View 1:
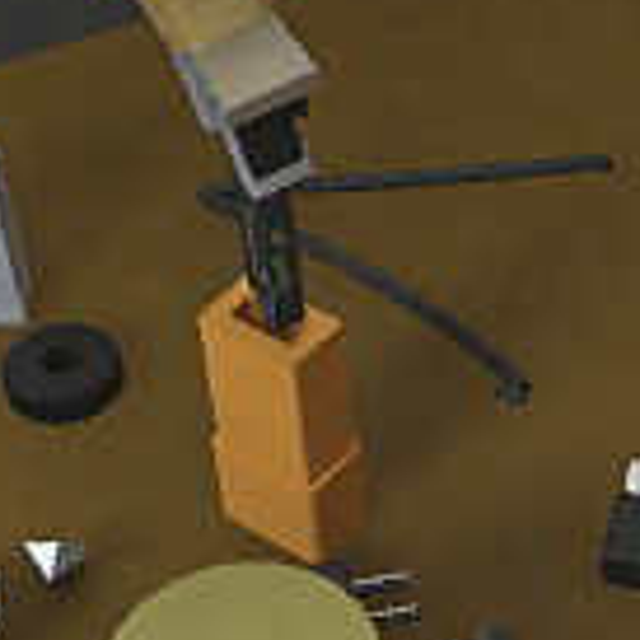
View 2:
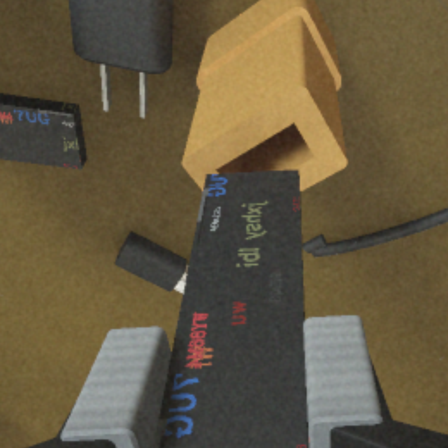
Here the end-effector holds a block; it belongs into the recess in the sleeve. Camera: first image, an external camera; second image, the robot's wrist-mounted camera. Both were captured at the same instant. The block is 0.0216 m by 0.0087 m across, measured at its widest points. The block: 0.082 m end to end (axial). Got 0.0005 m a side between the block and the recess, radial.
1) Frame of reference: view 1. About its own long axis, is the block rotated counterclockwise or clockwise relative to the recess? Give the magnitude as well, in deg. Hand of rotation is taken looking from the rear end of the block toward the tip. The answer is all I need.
Clockwise, 28 deg

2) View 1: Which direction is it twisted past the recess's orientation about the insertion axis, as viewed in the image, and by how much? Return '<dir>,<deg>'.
clockwise,28

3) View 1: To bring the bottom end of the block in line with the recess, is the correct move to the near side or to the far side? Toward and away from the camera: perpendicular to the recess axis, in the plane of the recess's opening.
Far side

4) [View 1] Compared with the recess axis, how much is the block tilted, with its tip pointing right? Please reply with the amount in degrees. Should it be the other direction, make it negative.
0

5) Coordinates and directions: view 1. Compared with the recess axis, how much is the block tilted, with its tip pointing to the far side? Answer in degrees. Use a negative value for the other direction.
0
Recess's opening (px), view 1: (269, 319)
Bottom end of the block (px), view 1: (276, 302)
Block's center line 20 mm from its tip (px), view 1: (269, 247)
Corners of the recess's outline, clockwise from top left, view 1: (227, 313), (249, 294), (311, 325), (289, 345)
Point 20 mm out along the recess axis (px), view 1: (262, 266)
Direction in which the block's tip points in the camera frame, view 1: [0.01, 0.69, 0.72]
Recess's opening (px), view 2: (264, 163)
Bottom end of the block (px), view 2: (254, 188)
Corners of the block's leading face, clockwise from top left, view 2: (206, 174), (299, 168), (300, 202), (212, 206)
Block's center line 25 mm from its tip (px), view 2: (249, 252)
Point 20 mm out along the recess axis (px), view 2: (262, 208)
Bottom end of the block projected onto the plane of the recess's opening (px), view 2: (255, 171)
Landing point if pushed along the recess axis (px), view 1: (279, 322)
